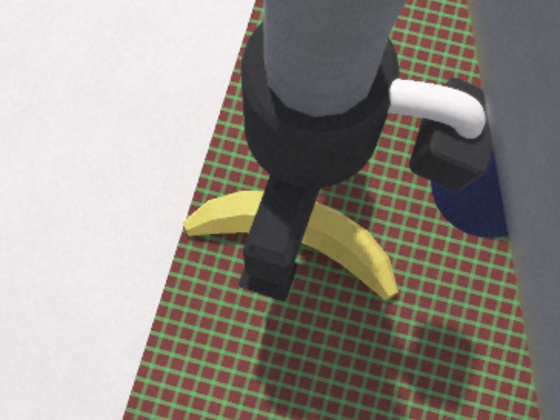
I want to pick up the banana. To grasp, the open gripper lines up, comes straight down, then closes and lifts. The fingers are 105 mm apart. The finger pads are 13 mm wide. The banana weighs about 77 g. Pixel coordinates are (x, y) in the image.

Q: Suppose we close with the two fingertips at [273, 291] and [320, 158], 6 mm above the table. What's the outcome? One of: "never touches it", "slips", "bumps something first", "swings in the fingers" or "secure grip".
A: secure grip
